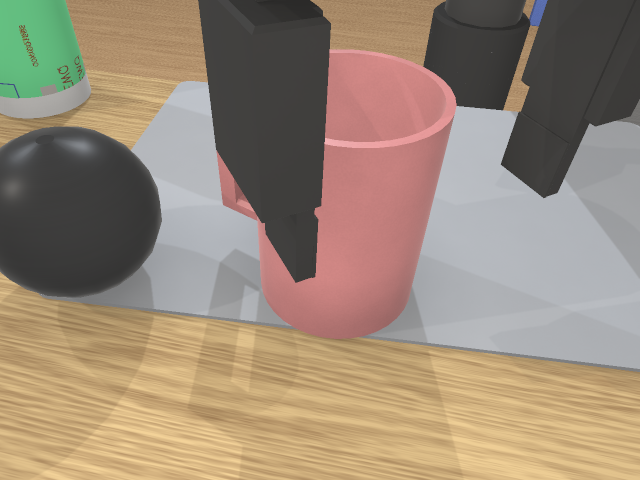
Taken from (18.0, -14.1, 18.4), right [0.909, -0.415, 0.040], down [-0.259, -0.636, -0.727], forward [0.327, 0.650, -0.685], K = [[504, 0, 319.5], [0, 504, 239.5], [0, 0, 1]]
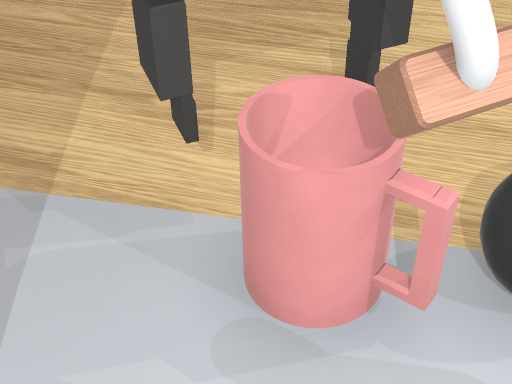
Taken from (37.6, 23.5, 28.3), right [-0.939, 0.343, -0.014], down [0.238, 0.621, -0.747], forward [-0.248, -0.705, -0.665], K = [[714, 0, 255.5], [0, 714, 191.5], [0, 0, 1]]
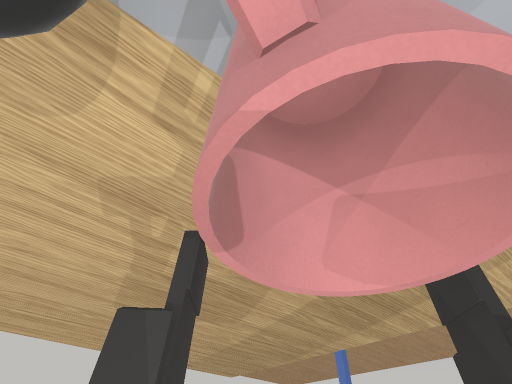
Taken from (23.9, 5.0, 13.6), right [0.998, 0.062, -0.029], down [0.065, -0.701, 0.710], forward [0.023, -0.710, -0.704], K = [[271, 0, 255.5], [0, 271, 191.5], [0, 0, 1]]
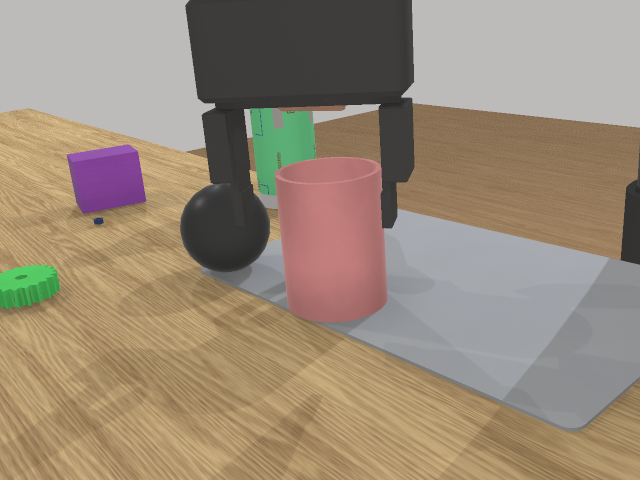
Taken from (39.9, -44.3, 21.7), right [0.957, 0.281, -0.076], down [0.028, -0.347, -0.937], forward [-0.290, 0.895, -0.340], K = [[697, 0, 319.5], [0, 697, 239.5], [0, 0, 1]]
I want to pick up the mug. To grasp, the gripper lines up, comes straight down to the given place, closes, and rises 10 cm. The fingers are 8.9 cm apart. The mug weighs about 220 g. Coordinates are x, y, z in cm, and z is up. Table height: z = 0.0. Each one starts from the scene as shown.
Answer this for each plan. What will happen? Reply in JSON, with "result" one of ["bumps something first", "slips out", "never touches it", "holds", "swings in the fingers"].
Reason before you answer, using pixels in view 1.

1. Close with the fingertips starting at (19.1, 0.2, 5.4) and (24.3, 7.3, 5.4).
Open fingertips: (170, 241) and (245, 121)
Their height above the table: 5.4 cm
Way in: clear.
The fingers overlap it by 3.3 cm from their tips.
Width at the pads: 1.1 cm
Once gripped, the pads press on it head-on.
Weight: about 220 g
Center of mass: (329, 204), 5.2 cm horizontally from the middle of where it's gripped
The pads can hold that.
Answer: {"result": "holds"}

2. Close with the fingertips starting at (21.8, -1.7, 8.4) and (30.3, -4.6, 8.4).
Open fingertips: (255, 187) and (521, 180)
Their height above the table: 8.4 cm
Way in: clear.
The fingers overlap it by 1.4 cm from their tips.
They meet a corner or a slope.
That's too steep for friction to hold.
Answer: {"result": "slips out"}
